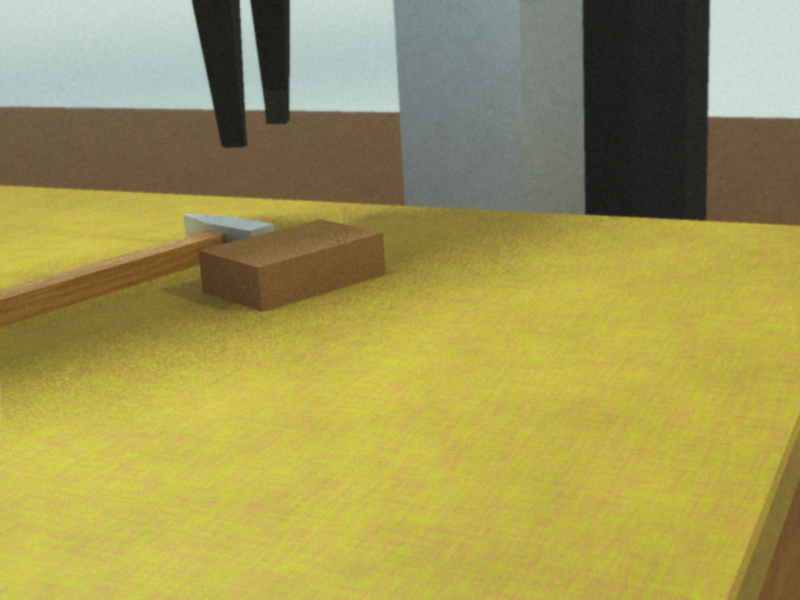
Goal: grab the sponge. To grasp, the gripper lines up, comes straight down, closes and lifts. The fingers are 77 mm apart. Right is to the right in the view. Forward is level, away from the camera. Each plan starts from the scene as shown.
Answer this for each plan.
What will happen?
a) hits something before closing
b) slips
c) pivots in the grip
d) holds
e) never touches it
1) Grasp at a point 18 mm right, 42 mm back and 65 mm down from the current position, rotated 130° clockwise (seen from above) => d
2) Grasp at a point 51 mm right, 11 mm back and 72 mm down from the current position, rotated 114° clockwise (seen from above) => d
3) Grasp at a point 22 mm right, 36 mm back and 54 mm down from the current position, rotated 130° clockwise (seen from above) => e
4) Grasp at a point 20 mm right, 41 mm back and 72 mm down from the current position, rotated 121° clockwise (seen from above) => d
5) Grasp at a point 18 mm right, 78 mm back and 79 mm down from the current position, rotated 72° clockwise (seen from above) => b
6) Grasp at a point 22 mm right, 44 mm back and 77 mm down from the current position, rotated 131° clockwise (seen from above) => d
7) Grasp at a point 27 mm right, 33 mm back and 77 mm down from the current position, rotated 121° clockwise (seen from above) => d
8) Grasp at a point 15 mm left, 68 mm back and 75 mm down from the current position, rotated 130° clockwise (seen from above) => d
